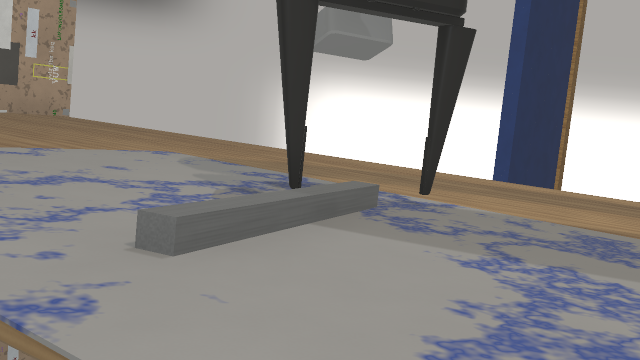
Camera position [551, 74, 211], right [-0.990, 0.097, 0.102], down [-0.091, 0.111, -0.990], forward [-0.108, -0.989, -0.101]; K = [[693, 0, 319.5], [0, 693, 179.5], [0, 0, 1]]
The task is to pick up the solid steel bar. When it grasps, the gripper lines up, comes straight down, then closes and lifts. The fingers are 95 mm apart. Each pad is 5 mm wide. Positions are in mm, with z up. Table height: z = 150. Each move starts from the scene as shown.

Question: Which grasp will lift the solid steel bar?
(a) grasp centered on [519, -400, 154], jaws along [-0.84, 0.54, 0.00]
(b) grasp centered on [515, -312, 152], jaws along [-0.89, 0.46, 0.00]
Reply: (b)

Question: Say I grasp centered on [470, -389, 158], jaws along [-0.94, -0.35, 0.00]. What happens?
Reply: A finger catches its edge, and pushes it aside.

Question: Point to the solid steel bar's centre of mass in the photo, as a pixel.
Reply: [289, 208]

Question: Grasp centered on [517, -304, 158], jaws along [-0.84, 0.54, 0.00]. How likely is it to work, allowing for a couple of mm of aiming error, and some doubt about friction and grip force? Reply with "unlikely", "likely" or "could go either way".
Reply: likely

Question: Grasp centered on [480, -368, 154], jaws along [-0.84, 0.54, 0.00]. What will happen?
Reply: It swings in the fingers, since they grip too far from its center of mass.

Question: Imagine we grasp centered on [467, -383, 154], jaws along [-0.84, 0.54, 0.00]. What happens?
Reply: It swings in the fingers, since they grip too far from its center of mass.

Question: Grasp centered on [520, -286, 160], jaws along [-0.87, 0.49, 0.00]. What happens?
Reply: It's held firmly, and lifts cleanly.

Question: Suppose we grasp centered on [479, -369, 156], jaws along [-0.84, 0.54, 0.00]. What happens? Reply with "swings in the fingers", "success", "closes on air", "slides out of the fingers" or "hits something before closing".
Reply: swings in the fingers
